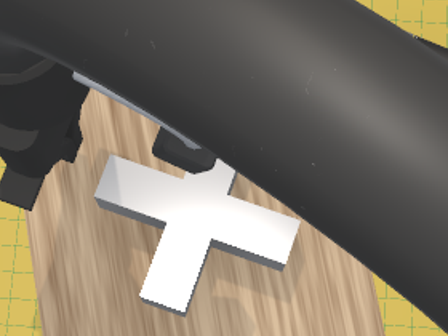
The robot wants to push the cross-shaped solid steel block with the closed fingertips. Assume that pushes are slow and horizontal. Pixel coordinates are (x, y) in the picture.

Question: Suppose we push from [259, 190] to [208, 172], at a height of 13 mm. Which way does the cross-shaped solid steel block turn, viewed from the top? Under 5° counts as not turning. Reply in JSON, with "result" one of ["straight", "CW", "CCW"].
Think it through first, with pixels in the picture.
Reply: In the picture, it goes mostly left.
The center of mass is at [197, 213].
The push's line passes above the center of mass.
Pushing left, above the center of mass, turns it counterclockwise.
Answer: {"result": "CCW"}
